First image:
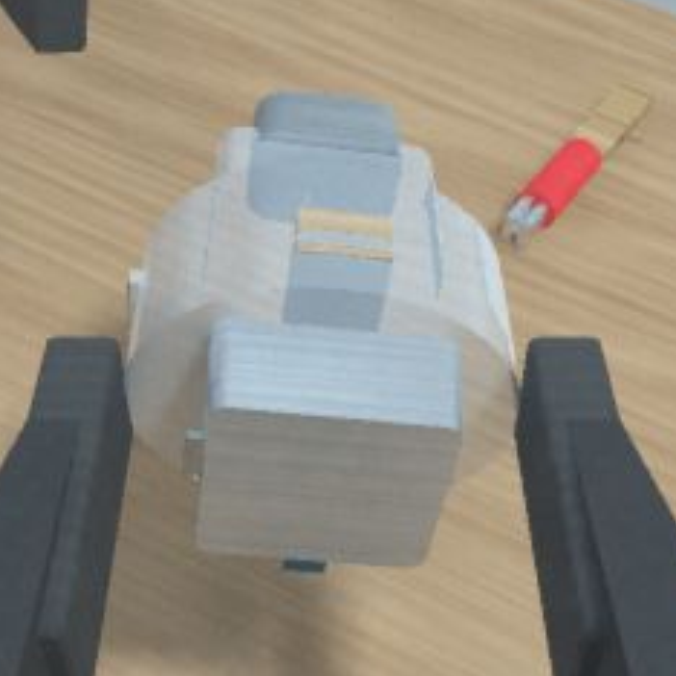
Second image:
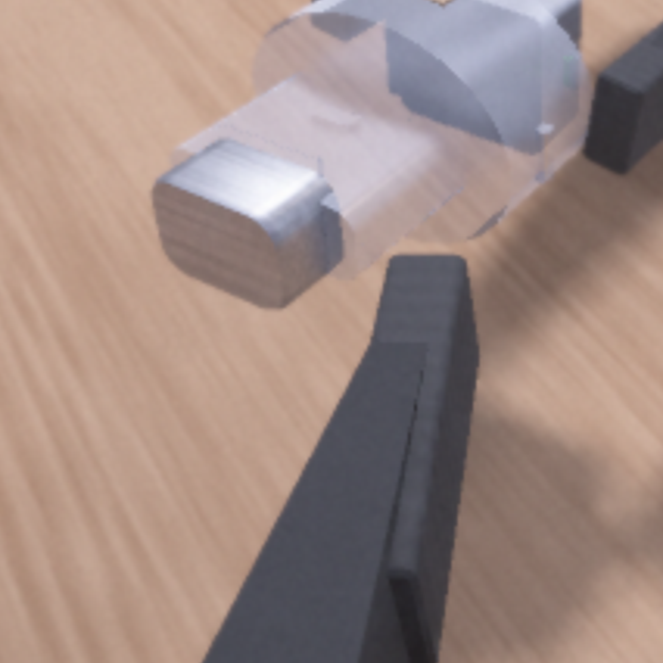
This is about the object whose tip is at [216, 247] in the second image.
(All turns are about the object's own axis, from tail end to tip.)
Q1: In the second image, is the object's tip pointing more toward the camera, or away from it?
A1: toward
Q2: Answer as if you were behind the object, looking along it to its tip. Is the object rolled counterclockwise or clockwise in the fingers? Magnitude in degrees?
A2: clockwise, 7.6°
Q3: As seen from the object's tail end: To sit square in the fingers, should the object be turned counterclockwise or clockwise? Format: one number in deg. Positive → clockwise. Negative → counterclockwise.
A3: -7.6
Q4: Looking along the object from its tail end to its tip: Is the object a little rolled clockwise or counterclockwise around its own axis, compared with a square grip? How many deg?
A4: clockwise, 7.6°
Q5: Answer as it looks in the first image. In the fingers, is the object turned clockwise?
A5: yes
